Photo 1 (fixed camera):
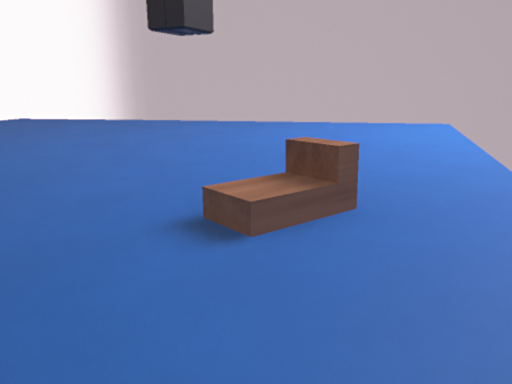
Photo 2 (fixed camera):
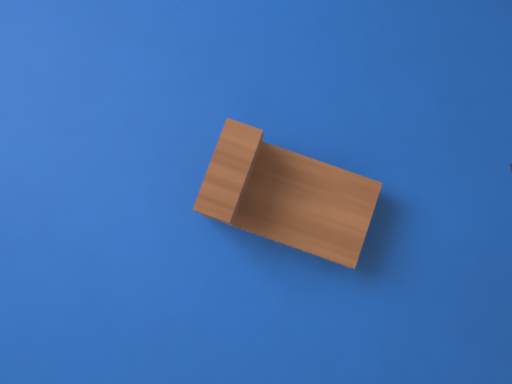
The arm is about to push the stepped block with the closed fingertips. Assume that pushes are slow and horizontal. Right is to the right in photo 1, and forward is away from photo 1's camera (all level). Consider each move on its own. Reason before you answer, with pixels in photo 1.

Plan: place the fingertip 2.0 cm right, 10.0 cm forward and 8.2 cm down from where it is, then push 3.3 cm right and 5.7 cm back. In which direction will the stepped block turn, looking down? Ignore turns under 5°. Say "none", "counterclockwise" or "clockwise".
Center of mass: (290, 189)
Path: (243, 183) to (303, 206)
Looking along the push, its line passes 0.6 cm right of the center of mass.
Pushing on the right turns it counterclockwise.
Answer: counterclockwise

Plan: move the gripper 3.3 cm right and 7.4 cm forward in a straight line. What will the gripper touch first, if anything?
Path of the gripper's tip: (182, 32) to (264, 47)
Height above the table: 9.1 cm to 9.1 cm
Nothing is in the way.
Answer: Nothing

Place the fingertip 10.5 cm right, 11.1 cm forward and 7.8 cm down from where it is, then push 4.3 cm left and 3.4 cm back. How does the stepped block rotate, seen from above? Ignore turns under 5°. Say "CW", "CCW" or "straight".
Center of mass: (290, 189)
Path: (371, 172) to (313, 184)
The line of the push goes through the center of mass.
That leaves almost no lever to turn it.
Answer: straight

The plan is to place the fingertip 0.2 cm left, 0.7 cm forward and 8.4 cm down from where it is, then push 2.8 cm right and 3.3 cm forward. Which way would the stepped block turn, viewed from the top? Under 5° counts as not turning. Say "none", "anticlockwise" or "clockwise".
Center of mass: (290, 189)
Path: (188, 233) to (252, 212)
The line of the push goes through the center of mass.
That leaves almost no lever to turn it.
Answer: none

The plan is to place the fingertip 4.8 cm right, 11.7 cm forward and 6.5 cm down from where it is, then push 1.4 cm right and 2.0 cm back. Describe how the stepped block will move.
Center of mass: (290, 189)
Path: (285, 152) to (310, 157)
Looking along the push, its line passes 3.1 cm left of the center of mass.
Pushing on the left turns it clockwise.
Answer: It slides, and turns clockwise by about 15° (seen from above).
